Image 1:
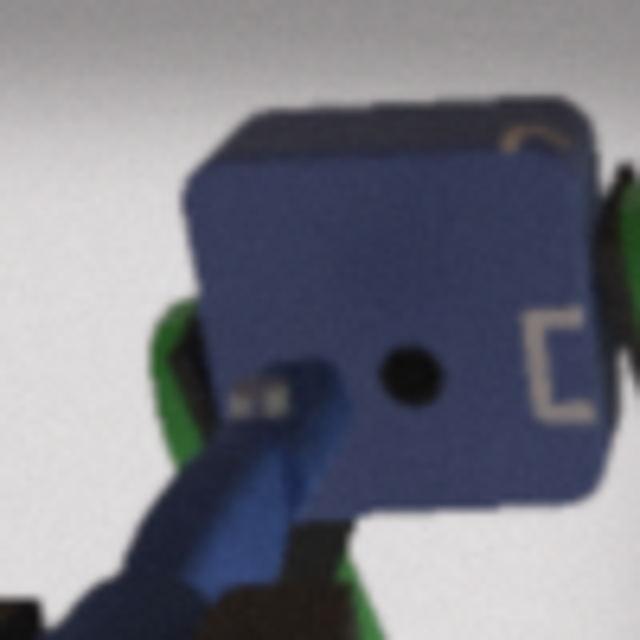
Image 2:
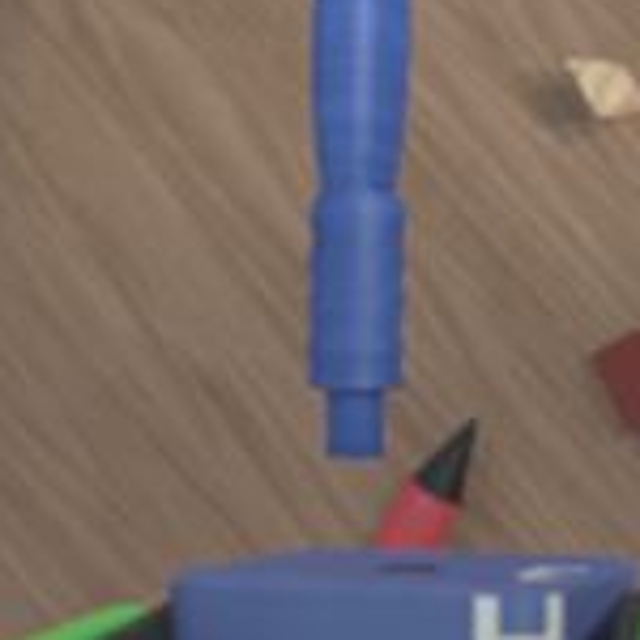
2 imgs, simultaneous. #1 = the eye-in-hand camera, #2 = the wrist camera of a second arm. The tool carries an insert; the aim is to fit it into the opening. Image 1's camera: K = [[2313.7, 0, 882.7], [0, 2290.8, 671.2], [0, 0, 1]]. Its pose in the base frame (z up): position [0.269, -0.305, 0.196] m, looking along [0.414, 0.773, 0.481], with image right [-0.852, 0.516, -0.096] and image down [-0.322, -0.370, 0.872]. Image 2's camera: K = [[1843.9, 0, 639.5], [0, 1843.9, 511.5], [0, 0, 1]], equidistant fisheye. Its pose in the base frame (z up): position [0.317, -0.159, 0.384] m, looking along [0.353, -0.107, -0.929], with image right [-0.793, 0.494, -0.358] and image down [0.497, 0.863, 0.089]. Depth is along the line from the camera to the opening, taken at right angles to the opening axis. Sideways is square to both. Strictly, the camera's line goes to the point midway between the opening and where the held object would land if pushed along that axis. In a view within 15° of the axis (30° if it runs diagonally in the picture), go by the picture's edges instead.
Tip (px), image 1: (315,384)
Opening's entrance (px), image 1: (412,376)
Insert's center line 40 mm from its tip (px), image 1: (169,615)
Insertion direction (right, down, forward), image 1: [-0.01, -0.45, 0.90]
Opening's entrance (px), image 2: (410,568)
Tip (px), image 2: (354,459)
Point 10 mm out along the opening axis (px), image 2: (410,433)
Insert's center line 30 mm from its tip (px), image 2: (361,67)
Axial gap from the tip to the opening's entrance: 0.0080 m
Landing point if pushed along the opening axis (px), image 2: (354,563)
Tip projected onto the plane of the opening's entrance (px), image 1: (337,350)
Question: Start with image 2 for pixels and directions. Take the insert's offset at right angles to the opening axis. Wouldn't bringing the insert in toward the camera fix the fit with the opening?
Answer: Yes
